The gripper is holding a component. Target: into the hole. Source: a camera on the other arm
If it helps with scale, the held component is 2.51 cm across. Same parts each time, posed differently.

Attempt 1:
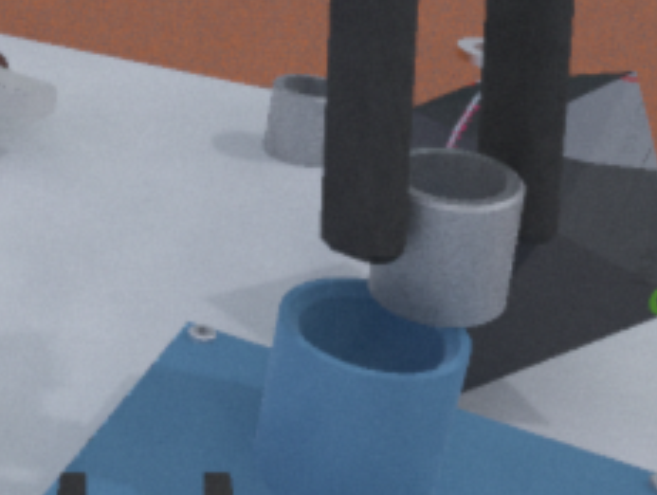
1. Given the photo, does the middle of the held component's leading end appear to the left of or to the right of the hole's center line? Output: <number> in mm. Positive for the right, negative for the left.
9.4
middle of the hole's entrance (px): [374, 324]

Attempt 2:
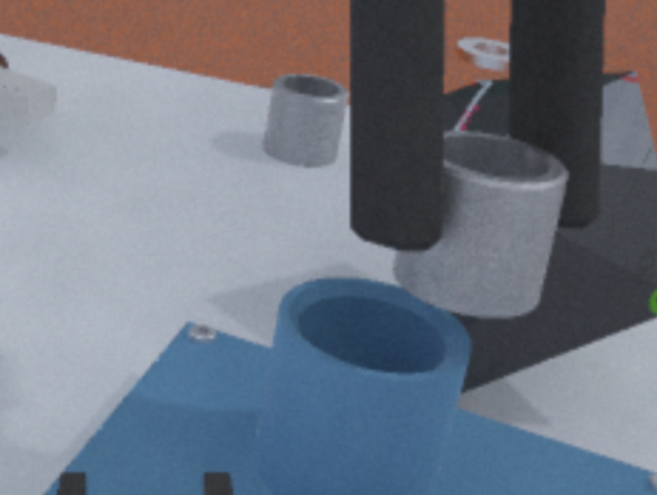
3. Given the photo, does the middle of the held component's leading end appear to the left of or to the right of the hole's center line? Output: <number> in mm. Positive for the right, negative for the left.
13.6
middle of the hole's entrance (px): [374, 324]

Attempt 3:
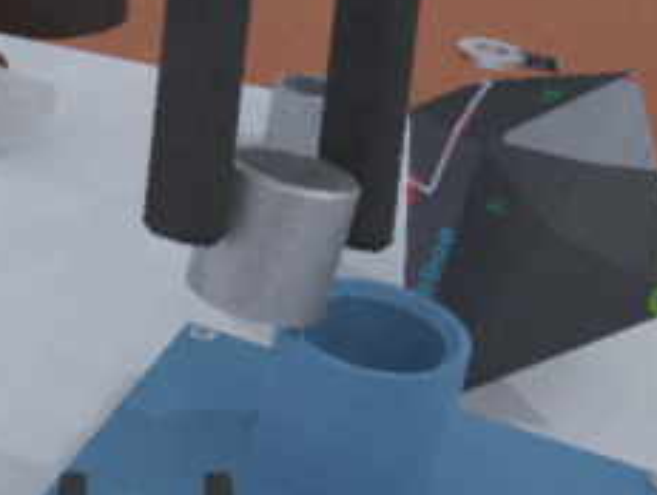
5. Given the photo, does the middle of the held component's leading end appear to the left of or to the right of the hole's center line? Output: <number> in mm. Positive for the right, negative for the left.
-21.4
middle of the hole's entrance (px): [374, 324]

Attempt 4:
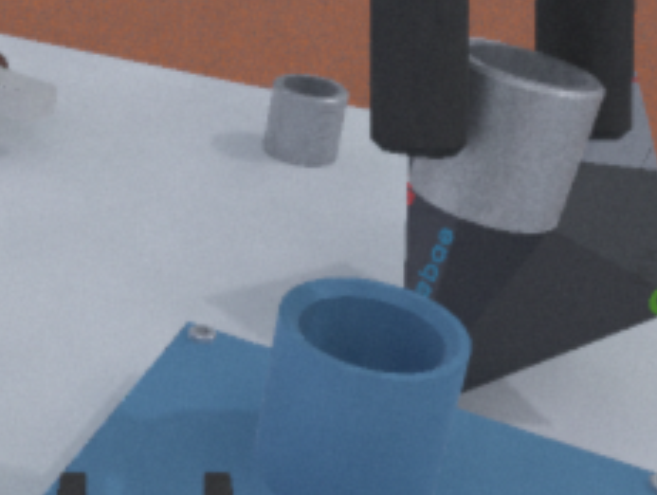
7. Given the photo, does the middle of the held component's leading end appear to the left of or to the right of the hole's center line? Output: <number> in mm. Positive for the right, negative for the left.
12.9
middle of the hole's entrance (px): [374, 324]

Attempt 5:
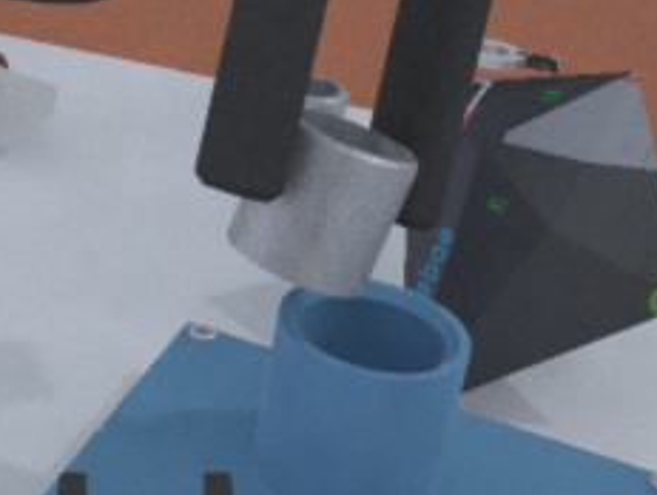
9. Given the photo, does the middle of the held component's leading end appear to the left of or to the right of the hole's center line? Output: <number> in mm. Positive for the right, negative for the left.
-15.4
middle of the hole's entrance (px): [374, 324]

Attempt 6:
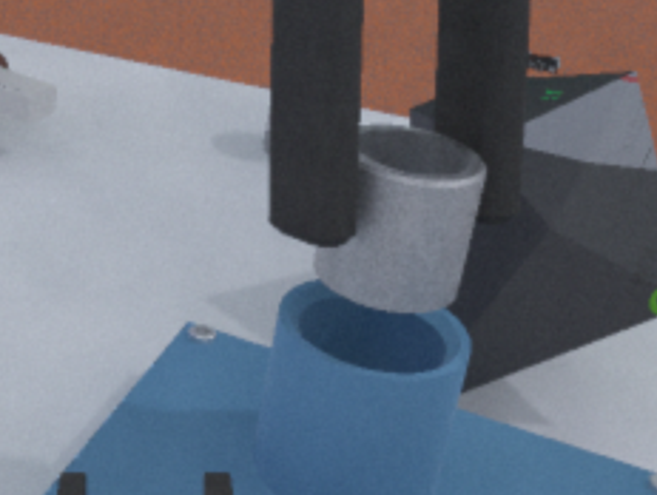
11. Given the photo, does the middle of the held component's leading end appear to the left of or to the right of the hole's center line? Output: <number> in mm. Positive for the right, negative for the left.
0.0
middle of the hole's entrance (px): [374, 324]

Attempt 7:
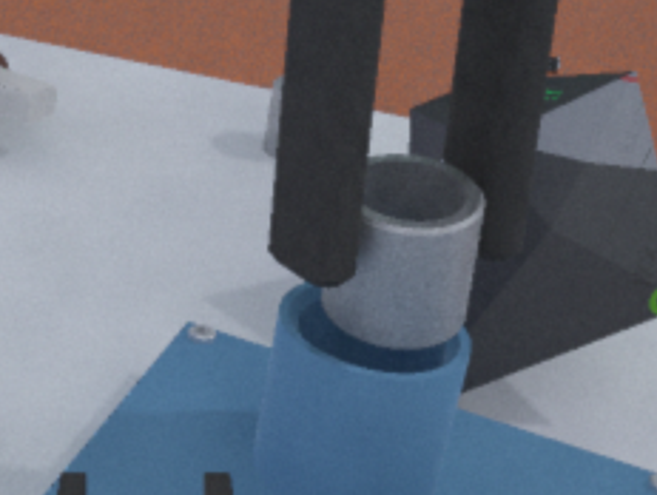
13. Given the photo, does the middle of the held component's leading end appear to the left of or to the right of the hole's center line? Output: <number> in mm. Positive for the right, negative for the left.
2.4
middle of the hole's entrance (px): [374, 324]

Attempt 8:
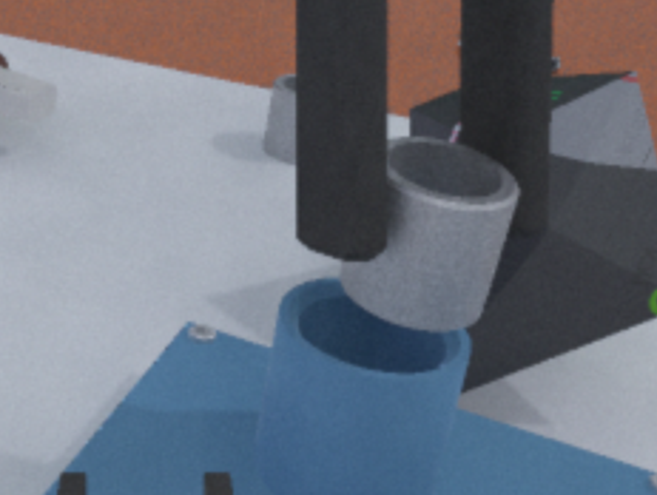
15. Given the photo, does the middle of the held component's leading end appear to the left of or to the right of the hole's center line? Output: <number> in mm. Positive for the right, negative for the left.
4.7
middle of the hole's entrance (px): [374, 324]
